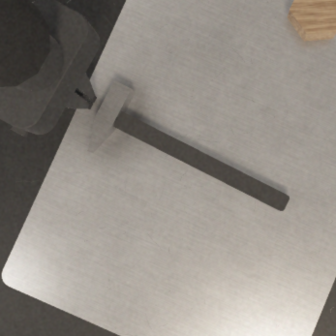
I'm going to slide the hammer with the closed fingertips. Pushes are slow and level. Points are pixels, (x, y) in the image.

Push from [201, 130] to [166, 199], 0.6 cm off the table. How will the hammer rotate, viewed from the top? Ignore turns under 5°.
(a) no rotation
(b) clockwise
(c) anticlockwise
b

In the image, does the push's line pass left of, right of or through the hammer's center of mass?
Right of it

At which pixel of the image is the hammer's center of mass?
[124, 119]

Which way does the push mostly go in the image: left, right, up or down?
down
